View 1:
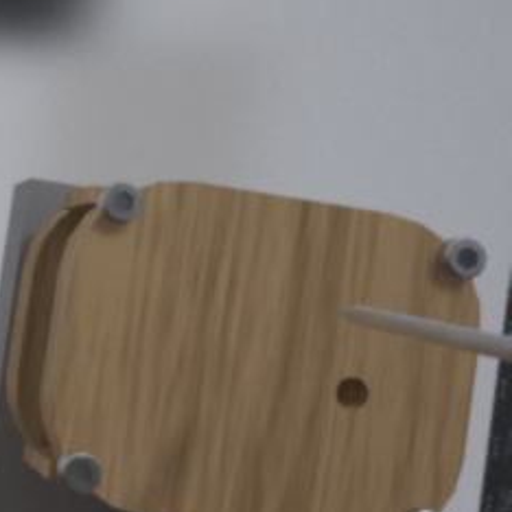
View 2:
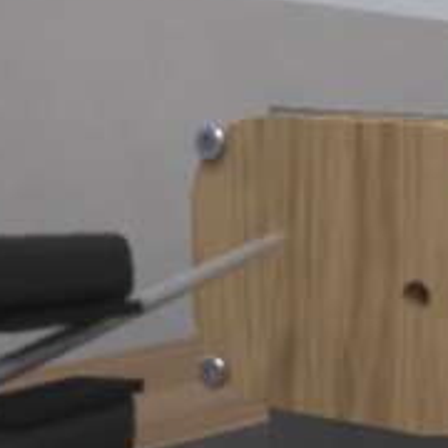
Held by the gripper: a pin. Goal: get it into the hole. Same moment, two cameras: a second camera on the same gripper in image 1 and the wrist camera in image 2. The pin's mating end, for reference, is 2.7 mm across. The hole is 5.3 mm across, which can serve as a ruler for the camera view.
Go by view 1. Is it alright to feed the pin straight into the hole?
No. Tilt the pin's tail end 6° up in the image, pivoting on its tip. Shift the pin 12 mm down in the image and 15 mm away from the camera. Then slide it straight in.
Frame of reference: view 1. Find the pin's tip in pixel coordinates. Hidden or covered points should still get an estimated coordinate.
[335, 310]
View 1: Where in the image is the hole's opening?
[351, 393]
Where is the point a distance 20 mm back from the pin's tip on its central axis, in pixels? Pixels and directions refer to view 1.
[467, 339]
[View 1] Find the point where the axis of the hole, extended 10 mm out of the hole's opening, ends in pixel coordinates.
[404, 404]
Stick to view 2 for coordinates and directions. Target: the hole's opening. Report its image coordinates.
[415, 296]
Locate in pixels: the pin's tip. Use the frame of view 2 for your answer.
[289, 234]
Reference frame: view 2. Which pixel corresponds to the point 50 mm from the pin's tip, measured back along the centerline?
[24, 359]
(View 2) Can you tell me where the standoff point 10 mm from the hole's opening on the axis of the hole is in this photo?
[389, 309]
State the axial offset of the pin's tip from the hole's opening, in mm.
15 mm
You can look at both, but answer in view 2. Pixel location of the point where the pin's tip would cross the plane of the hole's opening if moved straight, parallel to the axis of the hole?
[337, 222]
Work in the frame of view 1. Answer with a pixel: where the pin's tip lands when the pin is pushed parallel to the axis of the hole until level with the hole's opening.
[266, 306]
